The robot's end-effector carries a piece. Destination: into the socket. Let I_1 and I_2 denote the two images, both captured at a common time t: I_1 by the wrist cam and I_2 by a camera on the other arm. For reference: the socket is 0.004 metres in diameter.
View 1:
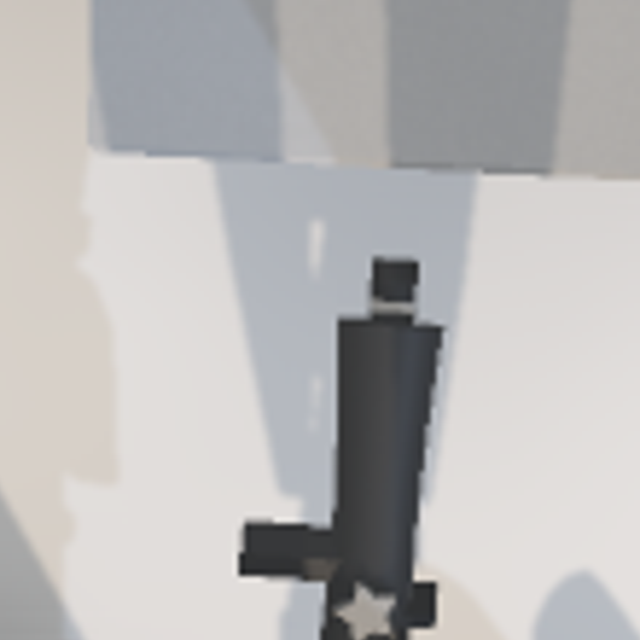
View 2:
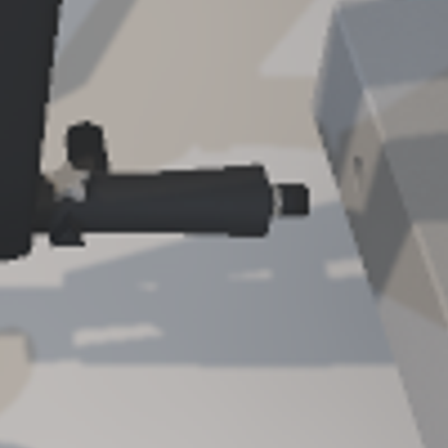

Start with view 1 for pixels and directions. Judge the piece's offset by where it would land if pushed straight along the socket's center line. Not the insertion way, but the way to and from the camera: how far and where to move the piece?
1.5 mm farther from the camera
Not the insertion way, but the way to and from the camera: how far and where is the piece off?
1.5 mm too close to the camera
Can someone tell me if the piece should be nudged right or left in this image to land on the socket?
It should be nudged left.
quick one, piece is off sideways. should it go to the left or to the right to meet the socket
to the left
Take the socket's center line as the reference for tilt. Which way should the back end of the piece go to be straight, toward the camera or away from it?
Away from the camera, by 2.8°.
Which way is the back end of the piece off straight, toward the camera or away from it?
Toward the camera, by 2.8°.
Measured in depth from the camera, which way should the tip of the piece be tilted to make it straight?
Toward the camera
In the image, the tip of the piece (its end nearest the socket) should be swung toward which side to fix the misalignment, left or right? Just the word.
left
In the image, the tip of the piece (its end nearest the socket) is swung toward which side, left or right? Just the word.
right
